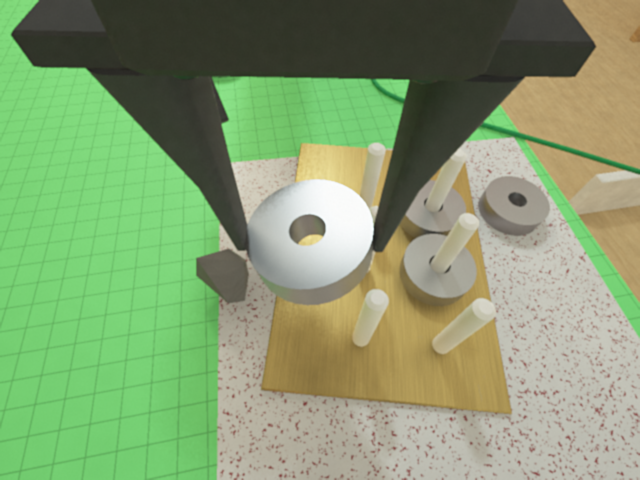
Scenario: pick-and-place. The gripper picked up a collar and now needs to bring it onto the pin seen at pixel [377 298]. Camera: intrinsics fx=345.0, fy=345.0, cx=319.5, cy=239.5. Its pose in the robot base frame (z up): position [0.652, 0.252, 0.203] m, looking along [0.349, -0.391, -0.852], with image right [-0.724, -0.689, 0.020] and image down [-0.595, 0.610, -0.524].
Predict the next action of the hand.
Swing the collar's back end 9 degrees right, pivoting on its lower end. Shift the collar 29 mm right and 2 mm towards the camera. Then slide it straight on.
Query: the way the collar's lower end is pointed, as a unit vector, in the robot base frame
[-0.11, -0.10, -0.99]
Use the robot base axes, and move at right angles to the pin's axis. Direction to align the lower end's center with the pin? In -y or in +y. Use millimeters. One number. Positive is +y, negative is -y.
-13
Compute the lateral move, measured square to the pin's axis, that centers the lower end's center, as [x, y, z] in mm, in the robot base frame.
[-25.7, -13.0, 0.0]
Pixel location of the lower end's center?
[313, 249]
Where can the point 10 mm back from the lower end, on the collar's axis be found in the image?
[309, 235]
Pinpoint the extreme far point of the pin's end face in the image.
[378, 291]
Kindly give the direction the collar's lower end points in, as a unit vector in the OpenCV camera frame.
[0.13, 0.52, 0.84]
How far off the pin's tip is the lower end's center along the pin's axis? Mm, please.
26 mm
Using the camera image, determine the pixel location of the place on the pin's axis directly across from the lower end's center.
[389, 270]
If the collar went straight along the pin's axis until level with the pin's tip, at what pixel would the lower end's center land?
[313, 279]
